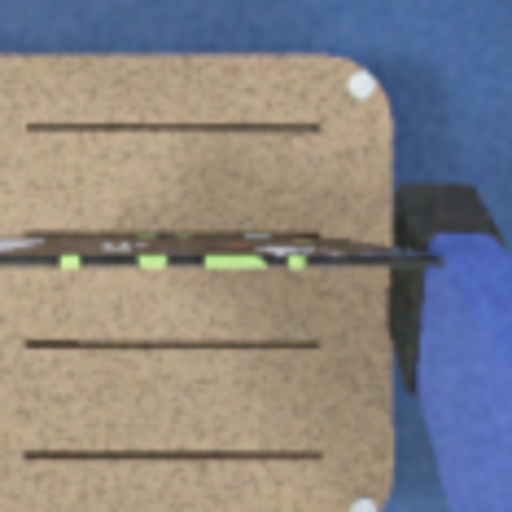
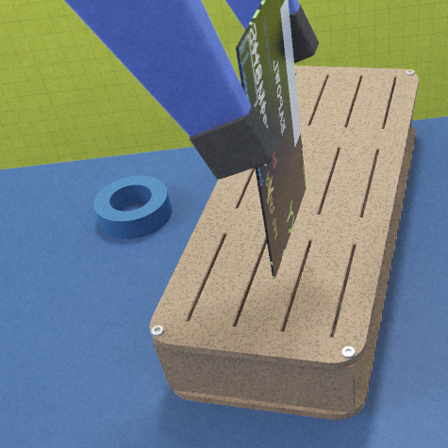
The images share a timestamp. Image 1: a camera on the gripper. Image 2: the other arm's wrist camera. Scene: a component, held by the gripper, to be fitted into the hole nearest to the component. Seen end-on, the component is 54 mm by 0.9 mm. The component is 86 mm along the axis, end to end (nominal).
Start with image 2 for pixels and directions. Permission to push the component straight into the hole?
Yes. It's lined up and straight, so guide it straight in.
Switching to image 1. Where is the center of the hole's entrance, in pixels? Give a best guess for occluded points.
(173, 235)
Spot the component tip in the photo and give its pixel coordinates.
(171, 239)
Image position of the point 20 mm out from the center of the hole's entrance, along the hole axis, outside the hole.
(171, 237)
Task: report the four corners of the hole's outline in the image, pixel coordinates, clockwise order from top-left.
(31, 231), (315, 232), (315, 239), (30, 238)
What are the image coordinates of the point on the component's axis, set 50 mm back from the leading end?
(164, 249)
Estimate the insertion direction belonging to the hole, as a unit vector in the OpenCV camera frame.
[-0.01, 0.05, 1.00]
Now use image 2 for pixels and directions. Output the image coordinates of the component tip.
(290, 231)
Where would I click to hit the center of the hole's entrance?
(297, 282)
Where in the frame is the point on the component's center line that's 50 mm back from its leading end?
(276, 114)
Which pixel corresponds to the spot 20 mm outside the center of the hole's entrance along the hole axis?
(292, 246)
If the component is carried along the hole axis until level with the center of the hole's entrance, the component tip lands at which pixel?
(296, 282)
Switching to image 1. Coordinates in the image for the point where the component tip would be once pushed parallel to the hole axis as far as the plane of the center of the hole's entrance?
(173, 236)
